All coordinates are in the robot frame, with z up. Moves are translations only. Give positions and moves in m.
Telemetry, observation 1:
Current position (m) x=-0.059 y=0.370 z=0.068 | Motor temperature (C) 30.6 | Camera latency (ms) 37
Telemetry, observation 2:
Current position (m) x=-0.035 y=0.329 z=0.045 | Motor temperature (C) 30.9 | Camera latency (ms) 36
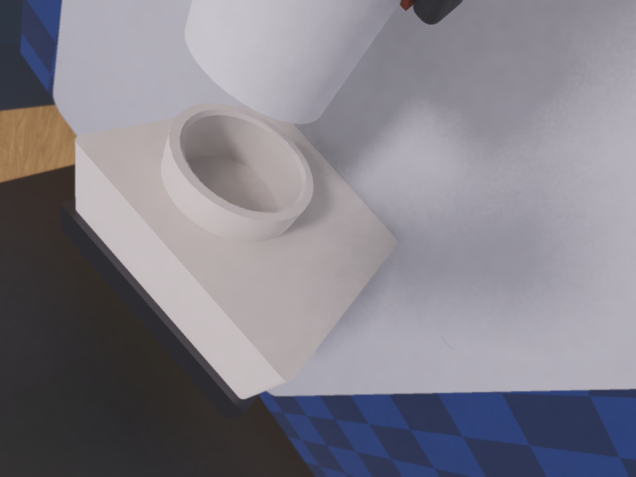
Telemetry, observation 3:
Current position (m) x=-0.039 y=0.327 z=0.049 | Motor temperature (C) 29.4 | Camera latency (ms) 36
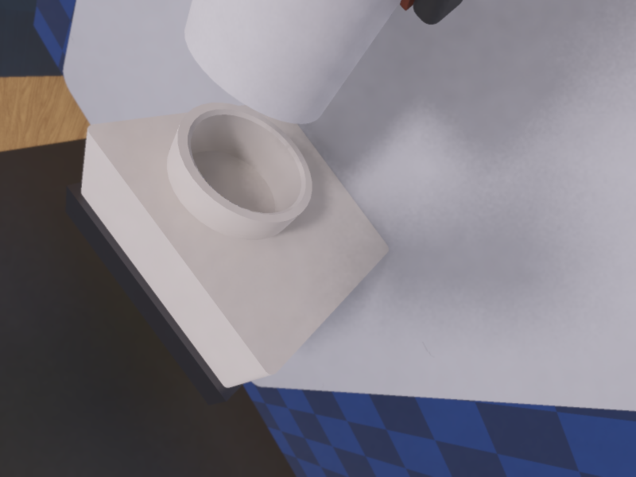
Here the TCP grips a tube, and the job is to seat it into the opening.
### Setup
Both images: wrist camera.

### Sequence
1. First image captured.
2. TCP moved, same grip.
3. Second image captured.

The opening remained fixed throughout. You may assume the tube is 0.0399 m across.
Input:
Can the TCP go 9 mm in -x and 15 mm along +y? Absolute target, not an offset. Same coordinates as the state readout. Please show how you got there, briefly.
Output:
Now at x=-0.039 y=0.327 z=0.049
Move by x=-0.009 y=0.015 z=0.000
x: -0.039 - 0.009 = -0.048
y: 0.327 + 0.015 = 0.342
z: 0.049 + 0.000 = 0.049
Final answer: x=-0.048 y=0.342 z=0.049

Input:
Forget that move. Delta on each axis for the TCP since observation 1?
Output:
x=0.020 y=-0.043 z=-0.019
